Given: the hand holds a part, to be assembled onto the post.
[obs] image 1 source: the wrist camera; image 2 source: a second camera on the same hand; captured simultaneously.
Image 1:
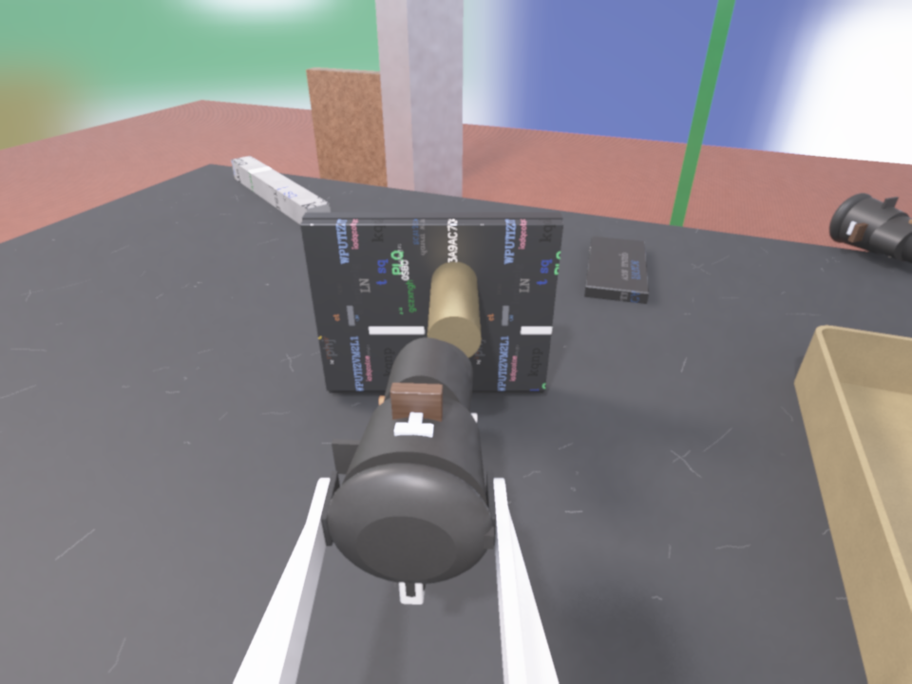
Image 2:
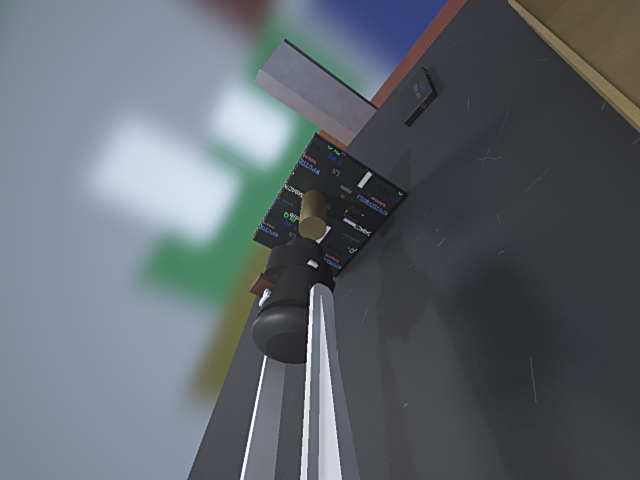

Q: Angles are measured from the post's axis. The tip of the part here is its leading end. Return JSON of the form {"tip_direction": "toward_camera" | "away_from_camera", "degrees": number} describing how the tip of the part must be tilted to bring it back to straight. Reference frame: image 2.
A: {"tip_direction": "away_from_camera", "degrees": 3}
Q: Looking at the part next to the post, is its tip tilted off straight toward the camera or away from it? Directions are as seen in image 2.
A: Its tip is tilted off toward the camera.
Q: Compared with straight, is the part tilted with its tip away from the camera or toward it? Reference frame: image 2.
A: It's tilted with its tip toward the camera.
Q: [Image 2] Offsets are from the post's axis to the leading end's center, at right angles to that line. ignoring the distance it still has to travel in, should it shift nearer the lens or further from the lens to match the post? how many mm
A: nearer the lens, 5 mm
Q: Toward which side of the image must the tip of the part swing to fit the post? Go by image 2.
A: Left
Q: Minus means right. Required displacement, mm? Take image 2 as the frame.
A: -5 mm
